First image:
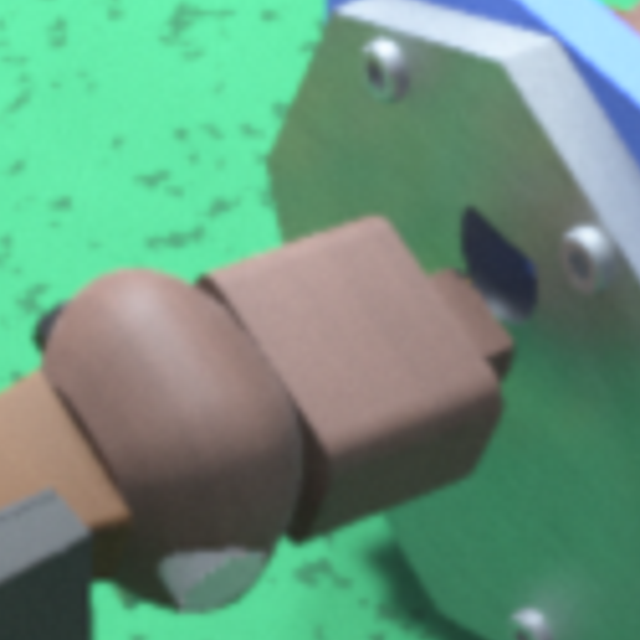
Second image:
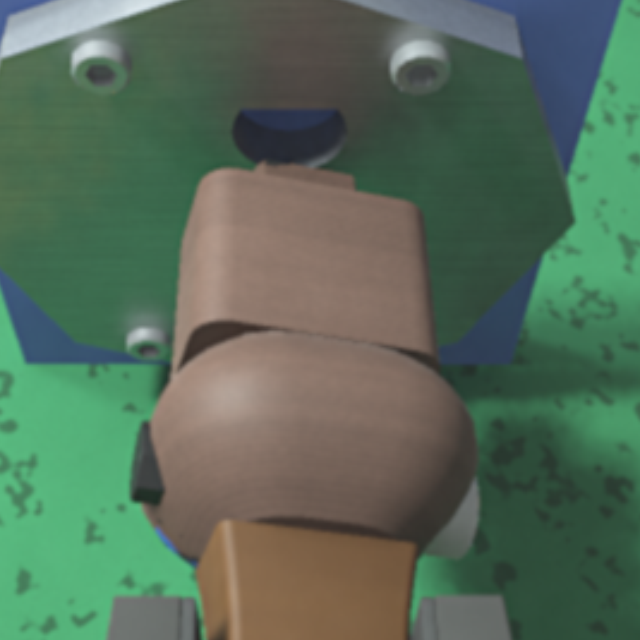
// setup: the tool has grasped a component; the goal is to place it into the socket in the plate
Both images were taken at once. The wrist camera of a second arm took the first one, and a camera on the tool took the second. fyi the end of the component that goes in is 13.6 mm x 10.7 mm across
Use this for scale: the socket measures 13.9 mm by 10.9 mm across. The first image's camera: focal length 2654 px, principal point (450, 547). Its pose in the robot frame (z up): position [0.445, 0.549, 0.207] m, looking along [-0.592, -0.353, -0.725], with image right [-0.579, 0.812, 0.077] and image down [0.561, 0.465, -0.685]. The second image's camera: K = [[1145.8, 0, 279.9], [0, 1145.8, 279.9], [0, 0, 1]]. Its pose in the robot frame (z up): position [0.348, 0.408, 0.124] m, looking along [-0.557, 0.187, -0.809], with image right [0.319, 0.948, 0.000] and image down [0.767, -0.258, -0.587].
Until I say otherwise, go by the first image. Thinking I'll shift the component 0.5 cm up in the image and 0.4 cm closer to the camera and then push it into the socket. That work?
No. Swing the component's rear end 3 degrees down in the image and 3 degrees farther from the camera, pivoting on its tip. Twist it 15 degrees counterclockwise, as seen from its rear end. Then make that move, and slide it straight in.
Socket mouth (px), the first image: (498, 262)
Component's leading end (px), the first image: (477, 326)
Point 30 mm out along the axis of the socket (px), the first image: (261, 362)
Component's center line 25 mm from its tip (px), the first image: (283, 398)
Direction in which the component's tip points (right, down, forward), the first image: [0.80, -0.33, 0.50]
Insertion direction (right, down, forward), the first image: [0.81, -0.38, 0.45]
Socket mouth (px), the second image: (289, 132)
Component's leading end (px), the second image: (300, 188)
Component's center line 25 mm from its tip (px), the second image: (302, 352)
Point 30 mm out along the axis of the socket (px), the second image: (290, 343)
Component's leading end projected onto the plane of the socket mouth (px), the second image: (300, 169)
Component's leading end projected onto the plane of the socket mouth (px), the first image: (500, 316)

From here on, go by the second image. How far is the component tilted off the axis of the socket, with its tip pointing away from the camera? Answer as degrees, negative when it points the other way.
4

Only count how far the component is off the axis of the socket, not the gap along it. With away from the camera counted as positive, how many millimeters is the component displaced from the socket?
7 mm

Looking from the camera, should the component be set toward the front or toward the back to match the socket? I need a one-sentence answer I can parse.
It should be set toward the front.
